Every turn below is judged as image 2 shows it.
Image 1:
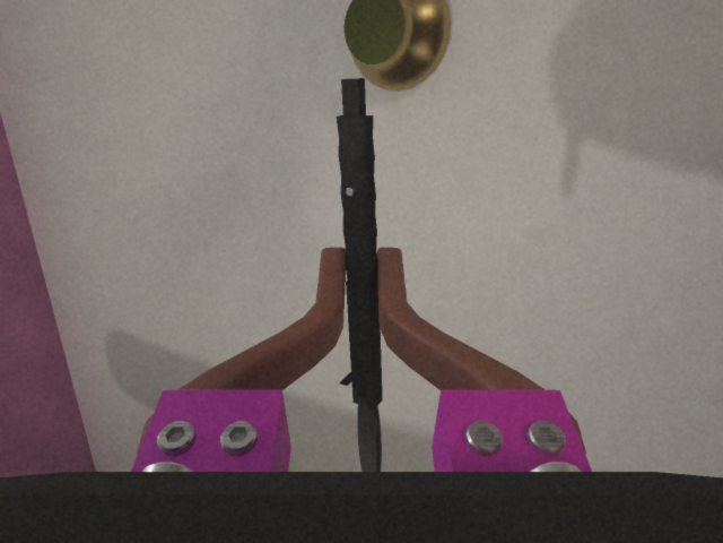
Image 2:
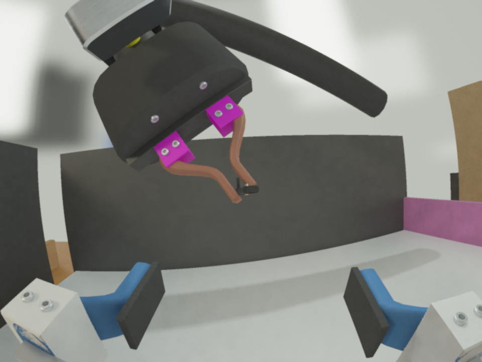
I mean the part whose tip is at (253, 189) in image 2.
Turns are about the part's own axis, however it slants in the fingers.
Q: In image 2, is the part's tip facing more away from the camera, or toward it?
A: toward
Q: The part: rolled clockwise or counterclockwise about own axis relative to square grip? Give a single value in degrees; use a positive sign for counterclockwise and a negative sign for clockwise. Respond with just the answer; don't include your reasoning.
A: -31.6
